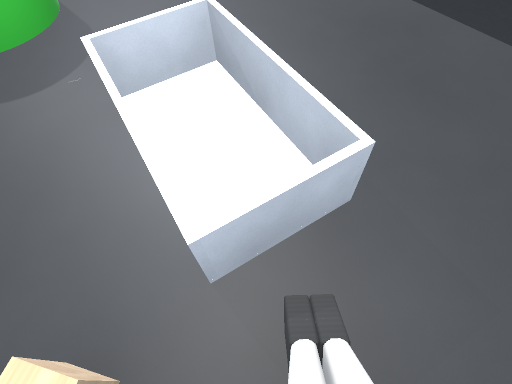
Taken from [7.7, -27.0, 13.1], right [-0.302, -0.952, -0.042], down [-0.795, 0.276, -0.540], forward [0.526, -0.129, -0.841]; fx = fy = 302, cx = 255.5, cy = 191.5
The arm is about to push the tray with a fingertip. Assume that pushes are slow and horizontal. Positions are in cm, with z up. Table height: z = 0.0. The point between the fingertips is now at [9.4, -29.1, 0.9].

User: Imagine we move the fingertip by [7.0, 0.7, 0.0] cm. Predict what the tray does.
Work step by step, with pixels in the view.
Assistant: The push goes from [308, 313] to [240, 175].
In the view, it goes mostly up.
The center of mass is at [211, 123]. Projected to the push's height, it's at [213, 131].
The push's line passes through the center of mass.
Pushing up, through the center of mass, slides it with almost no turn.
Answer: It slides along with almost no turn.

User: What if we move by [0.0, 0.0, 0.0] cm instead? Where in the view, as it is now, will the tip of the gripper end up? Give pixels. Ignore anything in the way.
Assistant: [308, 313]
